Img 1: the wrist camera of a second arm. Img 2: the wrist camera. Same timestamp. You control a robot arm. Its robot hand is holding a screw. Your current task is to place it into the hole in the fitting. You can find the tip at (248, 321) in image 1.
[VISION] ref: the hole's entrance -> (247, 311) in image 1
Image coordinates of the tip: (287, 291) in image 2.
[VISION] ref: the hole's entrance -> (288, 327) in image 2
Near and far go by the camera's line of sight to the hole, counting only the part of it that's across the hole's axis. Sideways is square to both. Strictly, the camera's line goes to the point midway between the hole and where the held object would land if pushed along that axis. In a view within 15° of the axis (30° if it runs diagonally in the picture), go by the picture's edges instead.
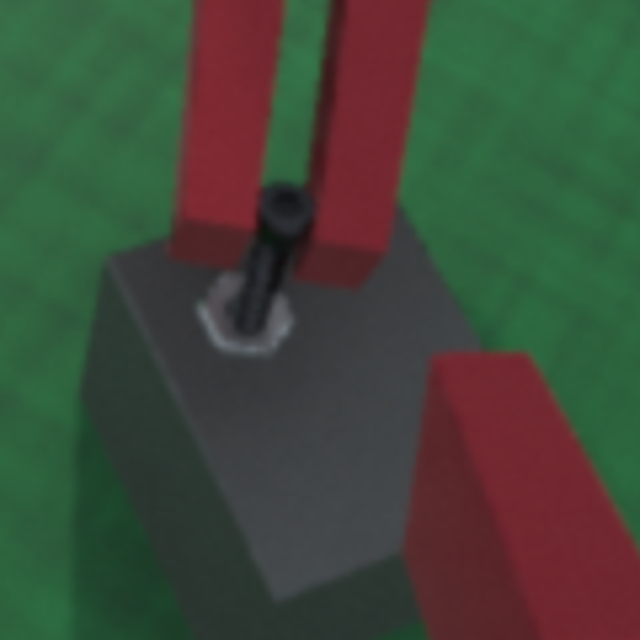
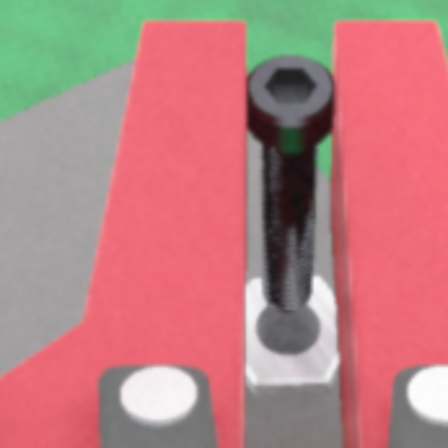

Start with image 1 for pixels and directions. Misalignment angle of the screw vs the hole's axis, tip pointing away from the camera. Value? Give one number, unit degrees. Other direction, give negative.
0
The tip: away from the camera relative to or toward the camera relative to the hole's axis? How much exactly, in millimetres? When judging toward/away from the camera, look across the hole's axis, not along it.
toward, 2.6 mm
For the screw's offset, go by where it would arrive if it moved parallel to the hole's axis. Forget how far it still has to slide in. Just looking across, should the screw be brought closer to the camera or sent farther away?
farther away
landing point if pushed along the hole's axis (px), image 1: (245, 328)
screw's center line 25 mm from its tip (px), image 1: (280, 224)
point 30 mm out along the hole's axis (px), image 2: (291, 121)
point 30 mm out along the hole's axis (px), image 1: (285, 193)
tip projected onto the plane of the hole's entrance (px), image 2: (286, 302)
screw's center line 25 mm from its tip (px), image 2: (290, 120)
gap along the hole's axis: 1.9 mm
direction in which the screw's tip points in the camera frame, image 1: [-0.03, 0.52, 0.86]
